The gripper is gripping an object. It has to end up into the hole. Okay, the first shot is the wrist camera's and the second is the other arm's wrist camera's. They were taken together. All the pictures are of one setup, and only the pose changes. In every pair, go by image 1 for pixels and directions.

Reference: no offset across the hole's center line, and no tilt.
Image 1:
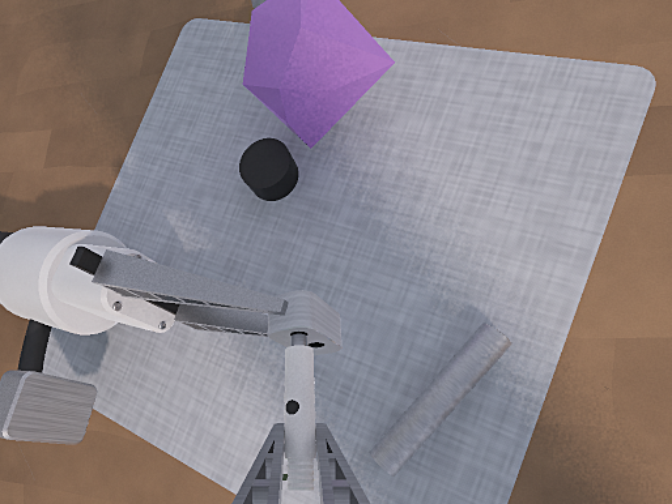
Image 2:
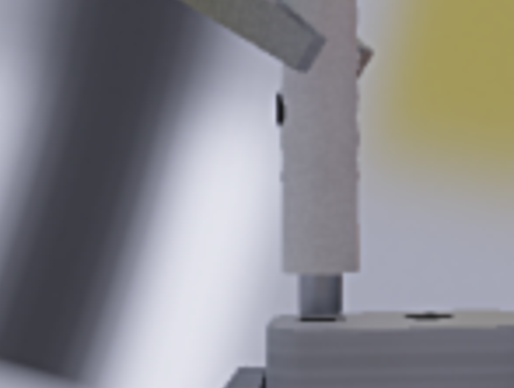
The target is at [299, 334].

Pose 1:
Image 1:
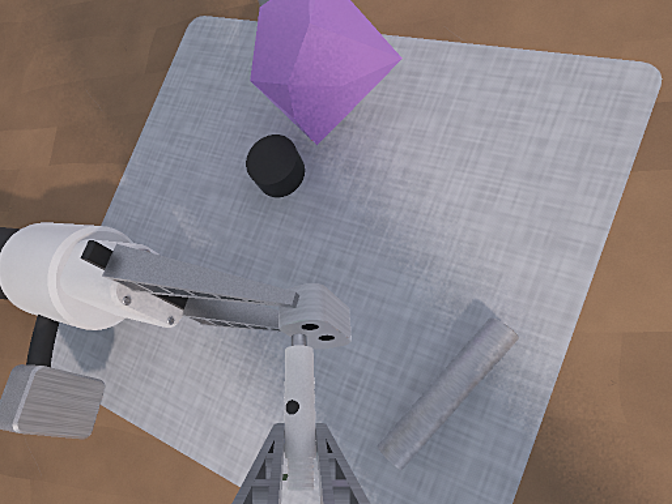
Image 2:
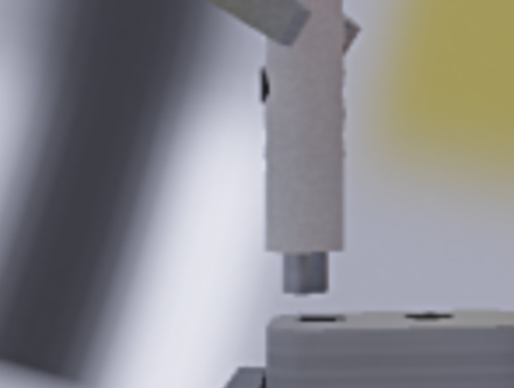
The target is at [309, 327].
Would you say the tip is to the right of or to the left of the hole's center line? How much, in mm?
4.5 mm left
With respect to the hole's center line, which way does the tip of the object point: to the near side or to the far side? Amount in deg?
0°

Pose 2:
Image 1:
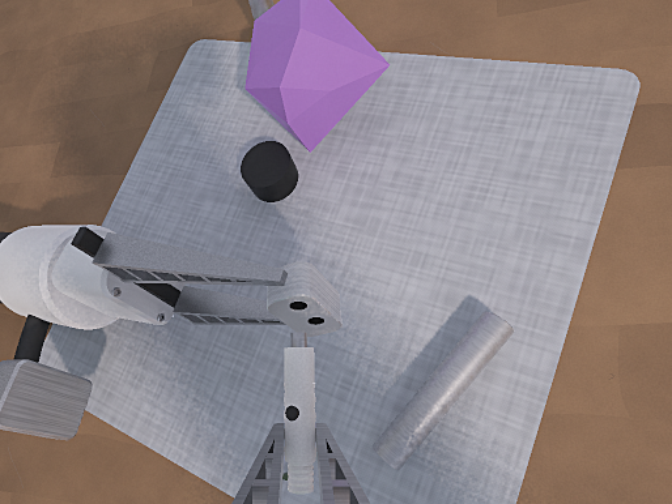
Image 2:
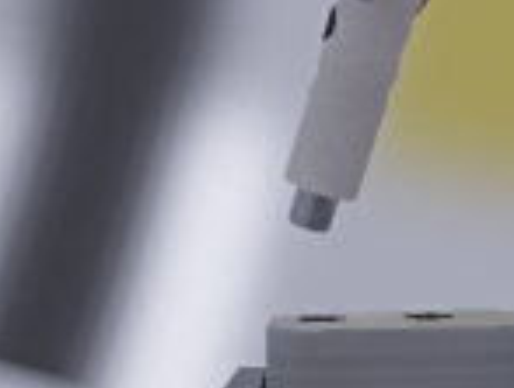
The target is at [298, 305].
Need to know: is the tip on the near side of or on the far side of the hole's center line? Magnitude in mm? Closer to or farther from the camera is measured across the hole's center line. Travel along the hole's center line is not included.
2.1 mm to the near side
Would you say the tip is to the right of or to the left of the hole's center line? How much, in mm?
0.1 mm right
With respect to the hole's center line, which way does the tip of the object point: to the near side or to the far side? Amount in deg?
20° to the near side

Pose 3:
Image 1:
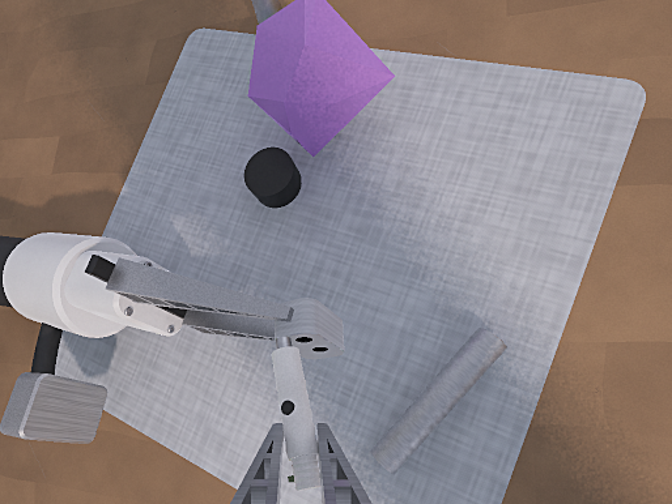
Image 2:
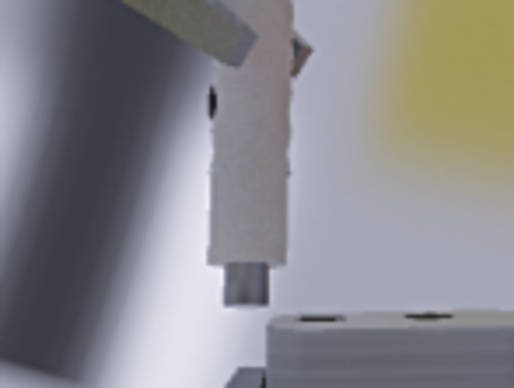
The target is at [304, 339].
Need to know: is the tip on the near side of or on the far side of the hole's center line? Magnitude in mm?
6.9 mm to the near side
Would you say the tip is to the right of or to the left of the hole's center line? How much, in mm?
8.8 mm left
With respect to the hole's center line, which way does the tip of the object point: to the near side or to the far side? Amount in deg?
4° to the far side

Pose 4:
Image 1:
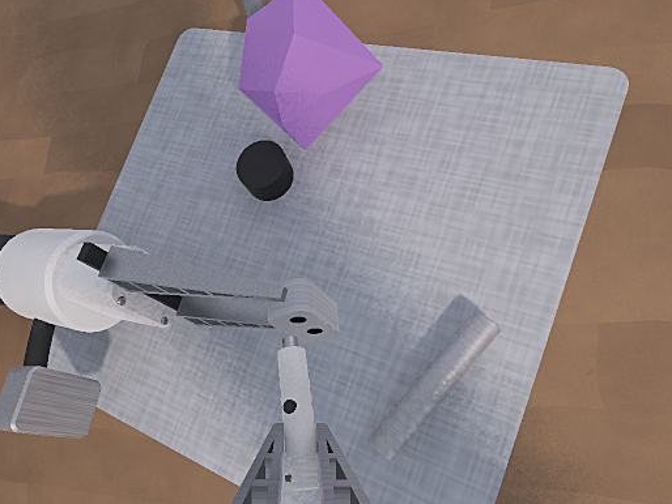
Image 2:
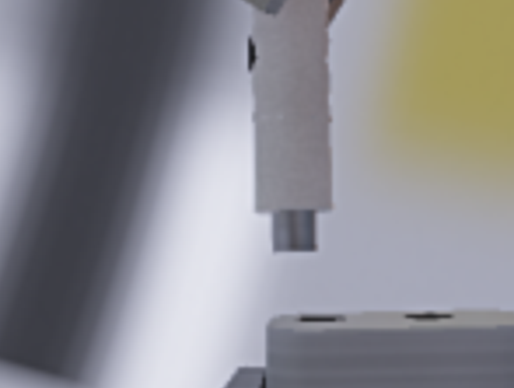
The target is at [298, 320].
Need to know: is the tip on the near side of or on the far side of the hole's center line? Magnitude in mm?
2.1 mm to the near side
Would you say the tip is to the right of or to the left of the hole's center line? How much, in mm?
3.7 mm left
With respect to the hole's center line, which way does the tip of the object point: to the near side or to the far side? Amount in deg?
4° to the far side

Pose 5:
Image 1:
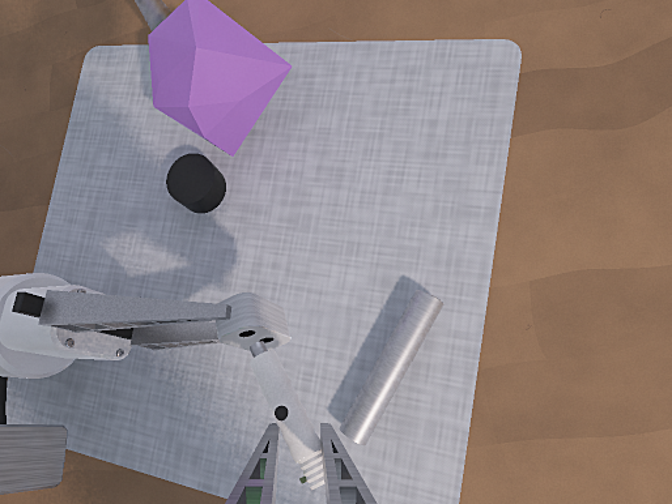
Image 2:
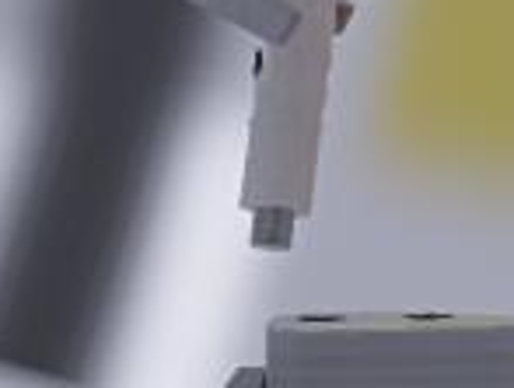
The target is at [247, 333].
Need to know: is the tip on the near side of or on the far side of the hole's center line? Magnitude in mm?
10.8 mm to the near side
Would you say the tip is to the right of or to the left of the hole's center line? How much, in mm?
2.9 mm right
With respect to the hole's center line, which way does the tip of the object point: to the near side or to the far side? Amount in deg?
0°
